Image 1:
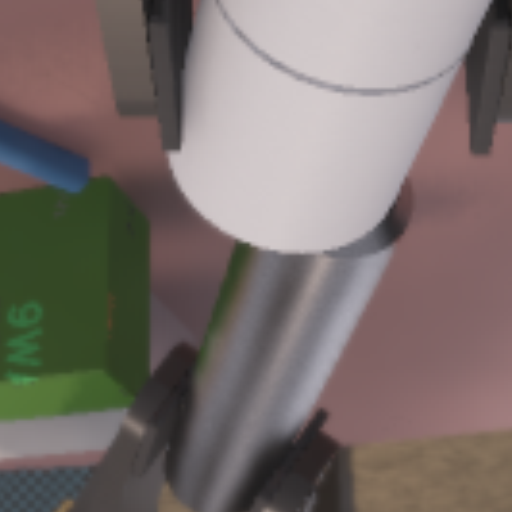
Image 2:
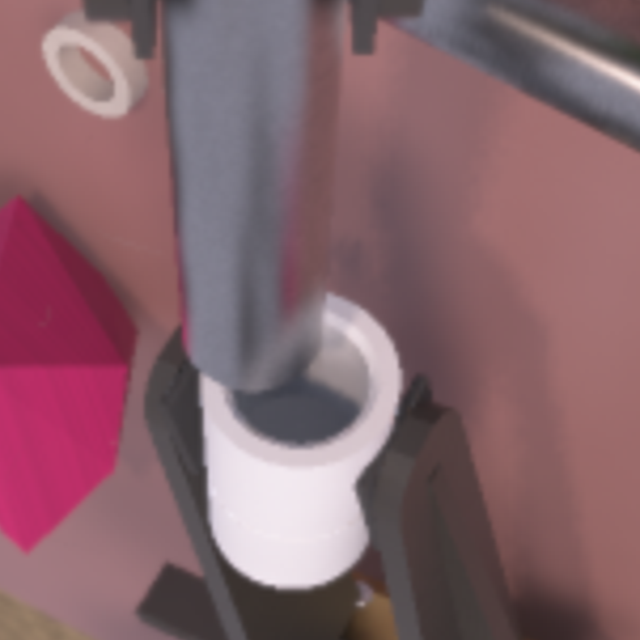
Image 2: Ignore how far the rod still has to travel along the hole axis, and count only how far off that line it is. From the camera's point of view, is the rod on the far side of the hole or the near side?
The far side

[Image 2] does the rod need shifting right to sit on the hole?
yes

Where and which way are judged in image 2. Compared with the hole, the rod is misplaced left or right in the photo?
Left

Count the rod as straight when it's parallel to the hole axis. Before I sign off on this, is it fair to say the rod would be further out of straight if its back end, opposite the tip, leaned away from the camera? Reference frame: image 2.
Yes

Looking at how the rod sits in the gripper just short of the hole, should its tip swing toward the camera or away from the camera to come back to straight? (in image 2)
Its tip should swing 2° away from the camera.
